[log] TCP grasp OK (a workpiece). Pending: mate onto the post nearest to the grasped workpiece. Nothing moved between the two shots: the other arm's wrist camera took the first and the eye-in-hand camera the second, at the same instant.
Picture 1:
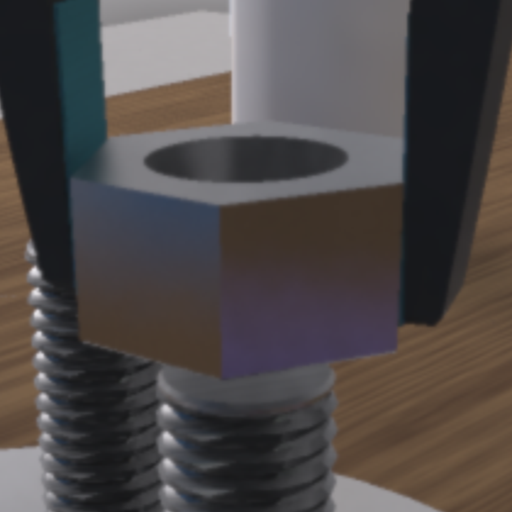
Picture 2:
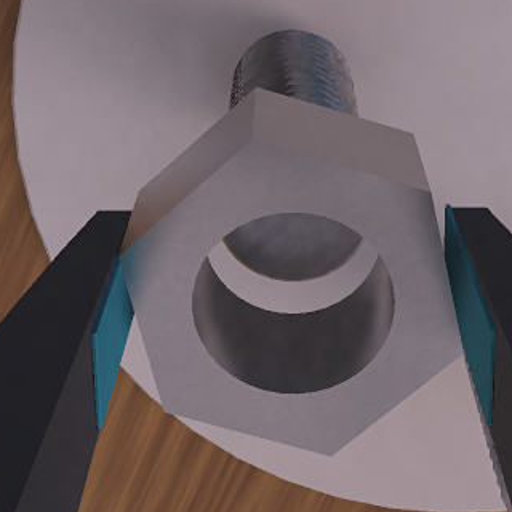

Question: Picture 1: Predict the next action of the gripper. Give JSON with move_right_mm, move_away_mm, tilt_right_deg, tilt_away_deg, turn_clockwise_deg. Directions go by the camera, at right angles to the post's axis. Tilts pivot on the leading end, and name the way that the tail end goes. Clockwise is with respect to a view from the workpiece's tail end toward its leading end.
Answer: {"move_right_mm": -0.1, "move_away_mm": 0.1, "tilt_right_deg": 0, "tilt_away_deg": 0, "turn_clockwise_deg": 0}
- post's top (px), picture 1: (246, 371)
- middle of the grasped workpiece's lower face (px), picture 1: (246, 317)
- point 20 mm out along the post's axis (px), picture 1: (245, 220)
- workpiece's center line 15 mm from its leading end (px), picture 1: (246, 201)
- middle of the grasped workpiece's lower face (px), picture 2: (292, 234)
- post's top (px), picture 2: (293, 212)
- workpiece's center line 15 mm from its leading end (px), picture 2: (293, 284)
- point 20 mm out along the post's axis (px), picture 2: (294, 276)
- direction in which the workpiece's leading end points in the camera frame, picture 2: [0.00, -0.30, 0.95]
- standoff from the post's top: 7.4 mm
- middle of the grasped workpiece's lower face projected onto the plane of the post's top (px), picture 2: (292, 212)
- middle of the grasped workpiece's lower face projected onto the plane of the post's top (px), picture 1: (247, 371)
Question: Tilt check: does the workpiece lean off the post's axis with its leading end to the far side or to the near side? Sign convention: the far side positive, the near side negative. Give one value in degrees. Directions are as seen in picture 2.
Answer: 0
